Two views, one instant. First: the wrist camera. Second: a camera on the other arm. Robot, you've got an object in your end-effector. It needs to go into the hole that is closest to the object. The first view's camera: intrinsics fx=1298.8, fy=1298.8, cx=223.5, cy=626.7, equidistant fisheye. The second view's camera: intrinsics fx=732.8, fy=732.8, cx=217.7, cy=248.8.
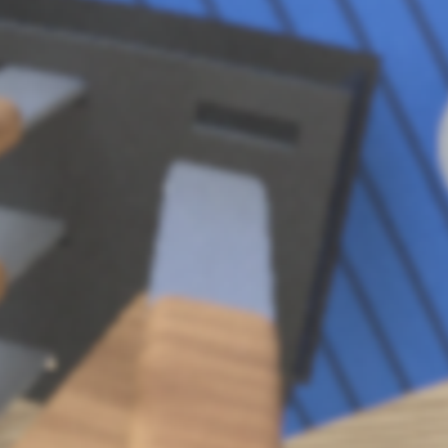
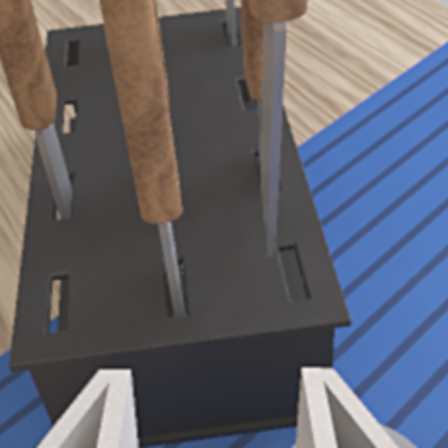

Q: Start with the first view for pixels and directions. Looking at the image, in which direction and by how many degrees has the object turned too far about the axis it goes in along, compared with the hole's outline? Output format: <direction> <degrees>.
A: clockwise 4

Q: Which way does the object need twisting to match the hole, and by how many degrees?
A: Counterclockwise, 4°

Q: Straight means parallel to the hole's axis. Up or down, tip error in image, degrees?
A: Up 2°

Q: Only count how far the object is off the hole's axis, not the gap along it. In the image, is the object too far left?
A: Yes

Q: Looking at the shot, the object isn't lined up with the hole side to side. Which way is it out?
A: Left

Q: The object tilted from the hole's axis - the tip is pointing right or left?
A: Left

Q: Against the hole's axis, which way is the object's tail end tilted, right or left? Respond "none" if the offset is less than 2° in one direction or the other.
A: Right

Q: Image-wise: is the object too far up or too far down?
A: Too far down
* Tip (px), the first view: [216, 173]
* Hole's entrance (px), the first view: [245, 125]
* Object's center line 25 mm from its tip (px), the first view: [214, 216]
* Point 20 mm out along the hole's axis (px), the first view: [220, 149]
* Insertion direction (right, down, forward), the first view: [0.24, -0.56, 0.79]
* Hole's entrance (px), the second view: [292, 270]
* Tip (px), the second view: [267, 229]
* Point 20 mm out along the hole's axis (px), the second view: [292, 214]
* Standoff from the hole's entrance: 14.9 mm
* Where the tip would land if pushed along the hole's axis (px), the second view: [268, 270]
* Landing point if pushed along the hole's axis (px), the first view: [235, 153]
